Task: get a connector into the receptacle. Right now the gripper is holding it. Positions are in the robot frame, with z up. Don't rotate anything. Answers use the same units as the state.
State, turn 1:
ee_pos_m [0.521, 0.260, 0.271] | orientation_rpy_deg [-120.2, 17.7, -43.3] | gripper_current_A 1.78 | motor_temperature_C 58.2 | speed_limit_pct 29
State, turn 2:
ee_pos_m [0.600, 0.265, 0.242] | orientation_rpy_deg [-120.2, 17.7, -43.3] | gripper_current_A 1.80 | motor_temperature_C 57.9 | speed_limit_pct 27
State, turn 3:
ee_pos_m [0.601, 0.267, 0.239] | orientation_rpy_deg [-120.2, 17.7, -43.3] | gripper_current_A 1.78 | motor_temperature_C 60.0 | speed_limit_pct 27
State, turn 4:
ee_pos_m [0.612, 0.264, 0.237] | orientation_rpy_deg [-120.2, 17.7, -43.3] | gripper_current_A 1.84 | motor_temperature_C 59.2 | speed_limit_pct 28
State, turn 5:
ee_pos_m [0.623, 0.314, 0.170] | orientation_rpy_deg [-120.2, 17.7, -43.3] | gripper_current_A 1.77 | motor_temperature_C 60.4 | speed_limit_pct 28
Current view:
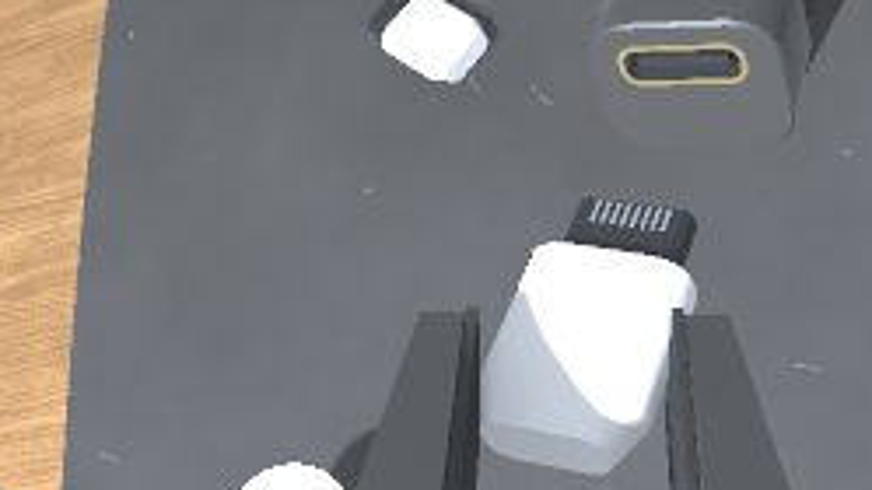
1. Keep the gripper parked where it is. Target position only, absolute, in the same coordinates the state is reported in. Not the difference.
[0.623, 0.314, 0.170]
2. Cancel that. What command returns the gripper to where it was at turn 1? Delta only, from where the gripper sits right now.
[-0.102, -0.054, 0.101]
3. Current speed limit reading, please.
28%
